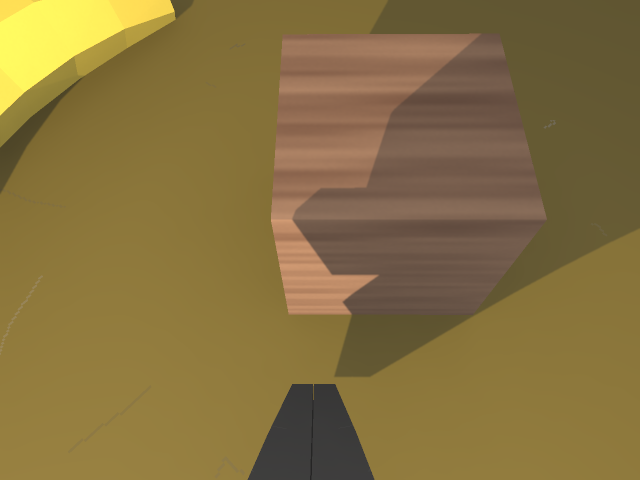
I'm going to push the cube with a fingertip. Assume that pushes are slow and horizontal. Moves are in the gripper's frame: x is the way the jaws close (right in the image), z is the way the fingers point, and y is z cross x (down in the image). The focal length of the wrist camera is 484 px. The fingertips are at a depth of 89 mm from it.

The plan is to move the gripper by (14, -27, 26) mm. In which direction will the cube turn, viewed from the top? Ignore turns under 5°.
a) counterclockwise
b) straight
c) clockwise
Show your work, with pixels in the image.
The push goes from (314, 413) to (376, 234).
In the image, it goes mostly up.
The center of mass is at (385, 185). Projected to the push's height, it's at (381, 205).
The push's line passes through the center of mass.
Pushing up, through the center of mass, slides it with almost no turn.
Answer: b
